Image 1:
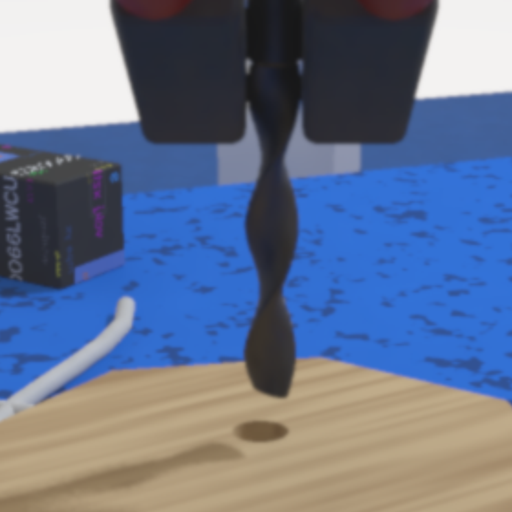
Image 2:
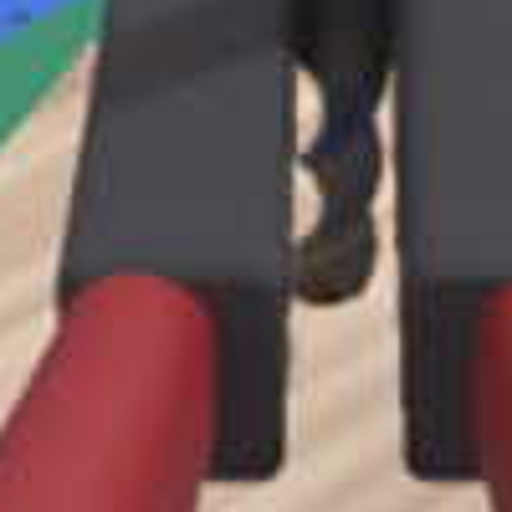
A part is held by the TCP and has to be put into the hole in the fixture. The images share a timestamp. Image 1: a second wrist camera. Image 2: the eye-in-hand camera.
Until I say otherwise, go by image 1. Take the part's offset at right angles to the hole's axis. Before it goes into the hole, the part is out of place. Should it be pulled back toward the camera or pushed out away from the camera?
Pushed out
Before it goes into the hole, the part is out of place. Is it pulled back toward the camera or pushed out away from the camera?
Pulled back
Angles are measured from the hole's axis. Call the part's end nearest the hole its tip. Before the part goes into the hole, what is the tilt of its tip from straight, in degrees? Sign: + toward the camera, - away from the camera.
-2°
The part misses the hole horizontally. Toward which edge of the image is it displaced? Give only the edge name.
right
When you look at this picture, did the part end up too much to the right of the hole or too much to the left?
right
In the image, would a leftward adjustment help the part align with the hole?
Yes
